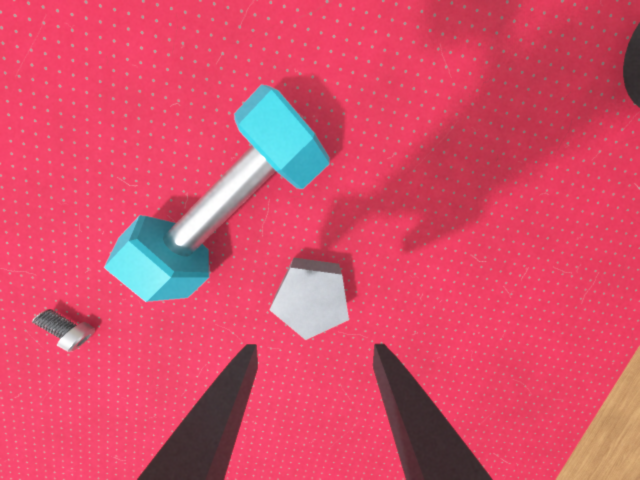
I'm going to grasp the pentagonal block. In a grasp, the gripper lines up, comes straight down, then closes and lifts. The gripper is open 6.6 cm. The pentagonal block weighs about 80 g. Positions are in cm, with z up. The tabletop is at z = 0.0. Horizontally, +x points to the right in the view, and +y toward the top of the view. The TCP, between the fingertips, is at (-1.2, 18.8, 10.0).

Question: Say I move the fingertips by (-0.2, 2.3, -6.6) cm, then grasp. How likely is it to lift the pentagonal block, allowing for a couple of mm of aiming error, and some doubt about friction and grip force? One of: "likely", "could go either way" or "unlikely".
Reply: unlikely

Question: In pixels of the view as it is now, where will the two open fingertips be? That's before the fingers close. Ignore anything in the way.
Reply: (272, 273) and (353, 273)

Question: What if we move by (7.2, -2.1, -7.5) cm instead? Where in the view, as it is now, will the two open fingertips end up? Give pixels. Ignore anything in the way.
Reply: (360, 315) and (433, 315)

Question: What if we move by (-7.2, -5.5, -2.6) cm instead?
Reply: (170, 396) and (262, 395)

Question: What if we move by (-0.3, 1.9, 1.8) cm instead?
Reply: (240, 348) and (378, 348)

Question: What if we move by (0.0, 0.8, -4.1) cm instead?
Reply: (270, 305) and (360, 305)

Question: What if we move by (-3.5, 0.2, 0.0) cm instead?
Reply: (195, 353) and (312, 352)

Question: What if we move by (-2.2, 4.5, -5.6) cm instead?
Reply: (241, 250) and (329, 250)

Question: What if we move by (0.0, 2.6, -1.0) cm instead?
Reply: (258, 305) and (371, 305)

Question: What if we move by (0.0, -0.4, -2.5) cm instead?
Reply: (266, 334) and (364, 333)
